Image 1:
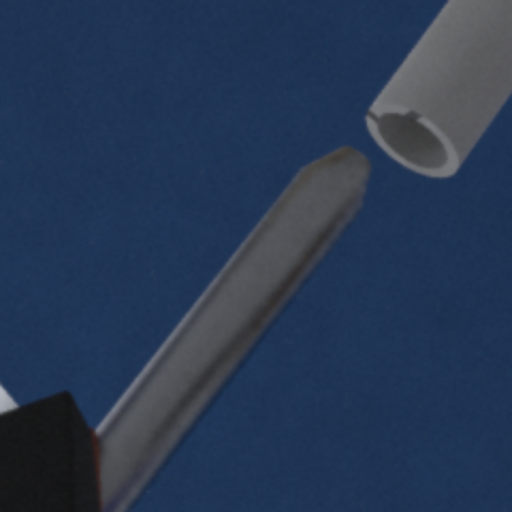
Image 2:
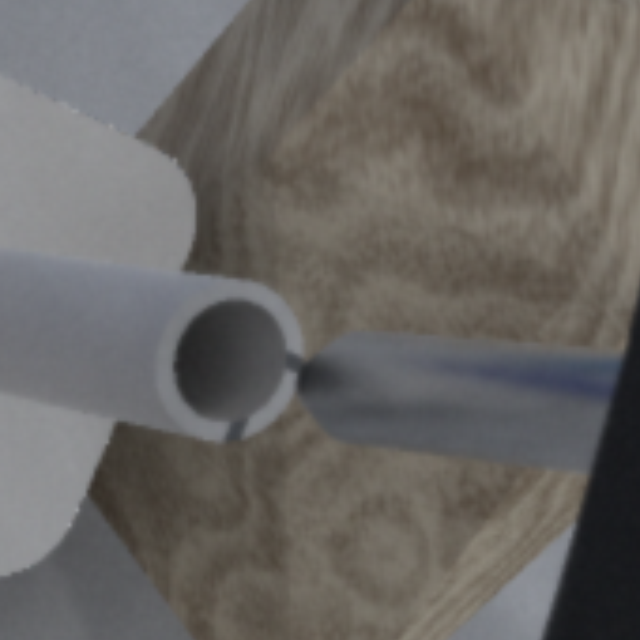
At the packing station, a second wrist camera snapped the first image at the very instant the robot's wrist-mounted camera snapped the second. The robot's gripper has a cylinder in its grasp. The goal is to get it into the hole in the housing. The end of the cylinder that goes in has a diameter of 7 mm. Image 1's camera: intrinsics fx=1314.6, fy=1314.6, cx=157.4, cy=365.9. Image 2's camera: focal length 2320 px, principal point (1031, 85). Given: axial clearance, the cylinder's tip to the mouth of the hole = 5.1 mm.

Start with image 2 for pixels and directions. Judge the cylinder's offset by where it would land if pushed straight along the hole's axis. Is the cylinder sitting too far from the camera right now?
Yes

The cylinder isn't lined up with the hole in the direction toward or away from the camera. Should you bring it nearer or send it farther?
Nearer

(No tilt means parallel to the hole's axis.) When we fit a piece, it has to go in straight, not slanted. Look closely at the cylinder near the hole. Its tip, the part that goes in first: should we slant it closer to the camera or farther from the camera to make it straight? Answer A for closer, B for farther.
B

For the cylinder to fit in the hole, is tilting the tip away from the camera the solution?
Yes

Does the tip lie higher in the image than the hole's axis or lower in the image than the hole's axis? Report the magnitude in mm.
Lower, 0.4 mm

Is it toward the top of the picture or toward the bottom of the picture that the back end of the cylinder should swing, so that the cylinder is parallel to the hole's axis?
Down

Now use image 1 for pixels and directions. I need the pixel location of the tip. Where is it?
(356, 158)

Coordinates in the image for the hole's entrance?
(411, 141)

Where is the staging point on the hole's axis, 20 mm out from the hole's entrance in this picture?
(295, 302)

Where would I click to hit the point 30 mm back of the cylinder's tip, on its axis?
(163, 407)

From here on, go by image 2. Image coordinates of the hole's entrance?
(231, 360)

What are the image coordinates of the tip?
(319, 383)

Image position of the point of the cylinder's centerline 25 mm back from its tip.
(583, 410)

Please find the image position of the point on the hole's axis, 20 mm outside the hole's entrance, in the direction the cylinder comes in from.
(416, 393)

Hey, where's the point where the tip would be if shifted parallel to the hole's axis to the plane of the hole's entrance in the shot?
(275, 375)

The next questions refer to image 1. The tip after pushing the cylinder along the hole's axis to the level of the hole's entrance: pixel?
(385, 119)
